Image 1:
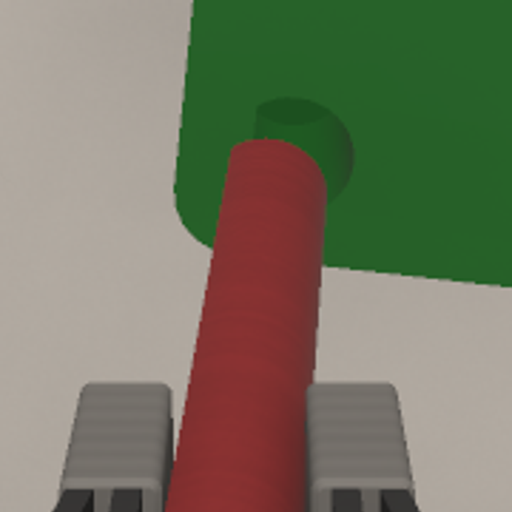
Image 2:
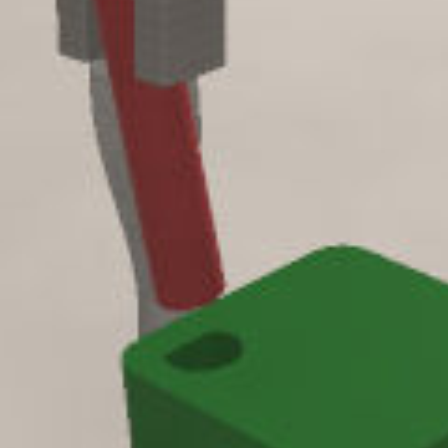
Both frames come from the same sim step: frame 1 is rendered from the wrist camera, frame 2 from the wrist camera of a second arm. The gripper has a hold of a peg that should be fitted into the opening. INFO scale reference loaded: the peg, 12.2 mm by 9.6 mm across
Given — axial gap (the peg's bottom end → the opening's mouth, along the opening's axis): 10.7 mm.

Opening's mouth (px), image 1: (290, 157)
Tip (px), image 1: (266, 193)
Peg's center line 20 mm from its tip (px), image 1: (252, 295)
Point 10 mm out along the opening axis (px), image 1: (289, 193)
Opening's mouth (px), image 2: (203, 350)
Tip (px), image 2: (190, 291)
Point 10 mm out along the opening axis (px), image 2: (199, 299)
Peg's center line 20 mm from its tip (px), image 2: (169, 188)
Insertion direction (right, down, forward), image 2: [0.05, 0.94, 0.34]
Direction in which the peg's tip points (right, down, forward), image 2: [0.13, 0.92, 0.38]
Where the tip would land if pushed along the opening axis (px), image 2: (195, 346)
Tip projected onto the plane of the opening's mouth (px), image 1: (269, 154)
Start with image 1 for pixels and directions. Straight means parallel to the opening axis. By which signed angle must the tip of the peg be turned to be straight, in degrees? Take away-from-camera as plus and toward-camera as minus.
+5°
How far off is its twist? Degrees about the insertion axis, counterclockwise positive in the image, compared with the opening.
+6
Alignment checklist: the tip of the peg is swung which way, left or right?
right
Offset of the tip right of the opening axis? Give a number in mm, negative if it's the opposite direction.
-2.3
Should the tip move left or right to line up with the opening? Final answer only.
Right
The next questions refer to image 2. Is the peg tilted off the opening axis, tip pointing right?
Yes
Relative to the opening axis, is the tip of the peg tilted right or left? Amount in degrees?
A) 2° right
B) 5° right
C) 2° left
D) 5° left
B
